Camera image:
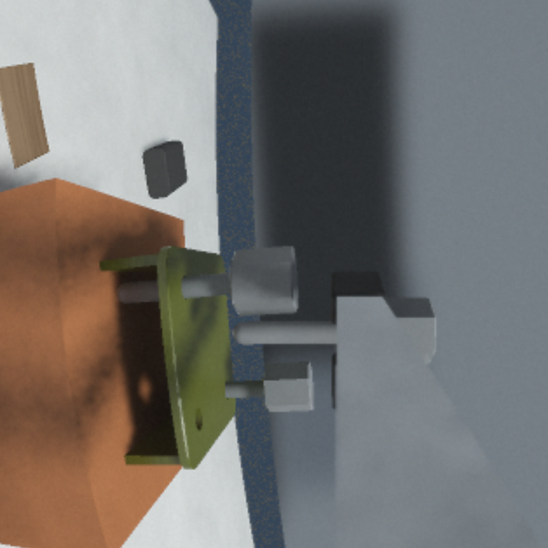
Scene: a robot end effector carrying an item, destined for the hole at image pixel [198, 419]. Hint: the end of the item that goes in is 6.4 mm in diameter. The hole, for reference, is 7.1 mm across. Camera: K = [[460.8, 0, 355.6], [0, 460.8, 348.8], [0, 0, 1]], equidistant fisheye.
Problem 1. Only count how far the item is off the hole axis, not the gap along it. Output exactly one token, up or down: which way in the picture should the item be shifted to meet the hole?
down

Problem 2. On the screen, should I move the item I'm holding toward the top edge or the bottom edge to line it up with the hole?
bottom

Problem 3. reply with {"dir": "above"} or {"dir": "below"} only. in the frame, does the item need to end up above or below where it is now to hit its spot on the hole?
{"dir": "below"}

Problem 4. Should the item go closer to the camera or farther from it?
Farther

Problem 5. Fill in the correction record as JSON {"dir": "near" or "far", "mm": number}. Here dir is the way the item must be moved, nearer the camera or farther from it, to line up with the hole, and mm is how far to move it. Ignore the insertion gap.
{"dir": "far", "mm": 10}

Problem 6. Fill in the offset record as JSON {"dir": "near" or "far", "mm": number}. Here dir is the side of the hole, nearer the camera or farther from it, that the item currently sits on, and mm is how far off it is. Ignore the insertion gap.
{"dir": "near", "mm": 10}

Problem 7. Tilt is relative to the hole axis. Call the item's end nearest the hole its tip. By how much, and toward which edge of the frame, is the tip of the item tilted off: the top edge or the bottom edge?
3° toward the top edge

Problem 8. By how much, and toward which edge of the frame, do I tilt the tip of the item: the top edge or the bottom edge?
3° toward the bottom edge
